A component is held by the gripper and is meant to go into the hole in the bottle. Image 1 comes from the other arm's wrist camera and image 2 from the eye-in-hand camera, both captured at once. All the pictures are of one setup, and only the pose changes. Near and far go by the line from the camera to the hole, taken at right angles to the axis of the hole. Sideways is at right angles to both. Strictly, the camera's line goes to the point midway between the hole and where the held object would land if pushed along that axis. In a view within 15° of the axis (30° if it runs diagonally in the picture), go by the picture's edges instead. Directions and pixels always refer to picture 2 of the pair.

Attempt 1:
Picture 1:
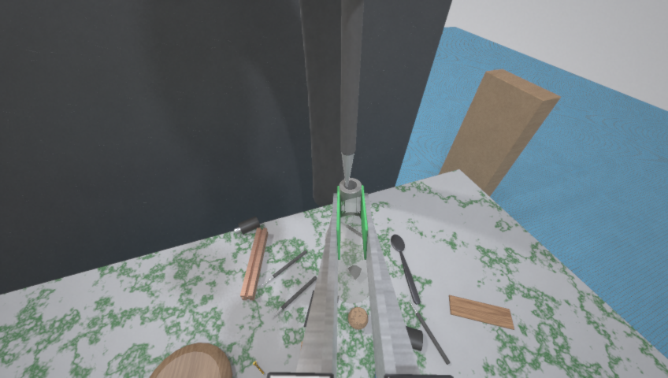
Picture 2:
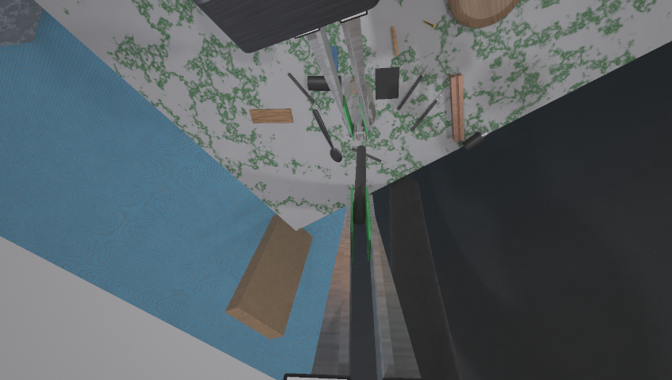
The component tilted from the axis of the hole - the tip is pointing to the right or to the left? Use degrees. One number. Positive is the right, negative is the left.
2
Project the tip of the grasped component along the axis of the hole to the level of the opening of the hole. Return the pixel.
x=361, y=135
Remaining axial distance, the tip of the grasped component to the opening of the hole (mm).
0.2 mm

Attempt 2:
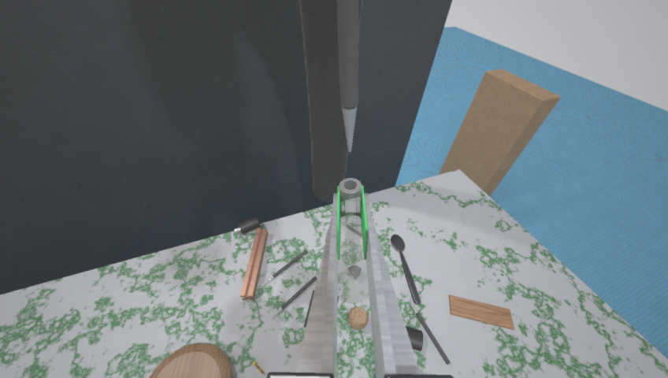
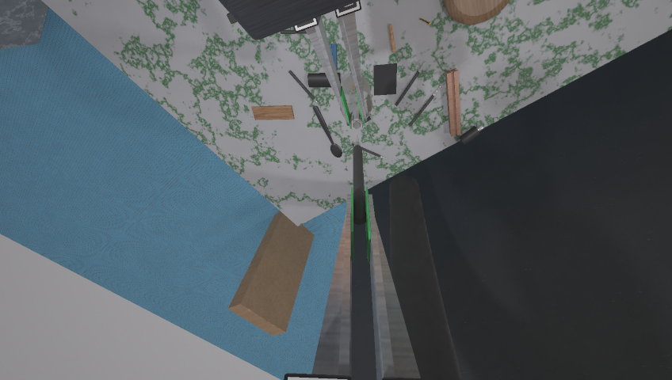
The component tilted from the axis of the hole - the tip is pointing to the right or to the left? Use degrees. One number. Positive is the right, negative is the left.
0
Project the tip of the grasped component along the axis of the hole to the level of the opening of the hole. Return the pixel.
x=356, y=125
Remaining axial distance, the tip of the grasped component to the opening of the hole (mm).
21.0 mm

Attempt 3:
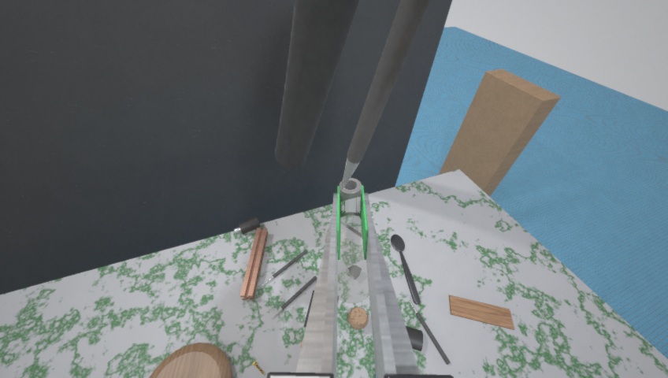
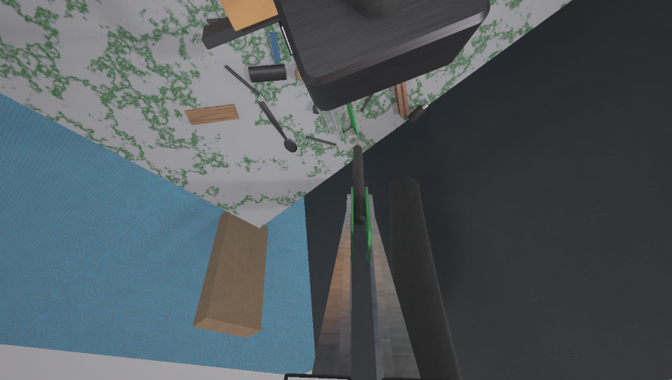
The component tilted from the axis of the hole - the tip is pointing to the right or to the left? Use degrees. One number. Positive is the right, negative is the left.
12
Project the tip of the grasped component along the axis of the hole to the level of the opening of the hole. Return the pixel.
x=355, y=133
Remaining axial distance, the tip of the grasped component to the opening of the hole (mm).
3.4 mm
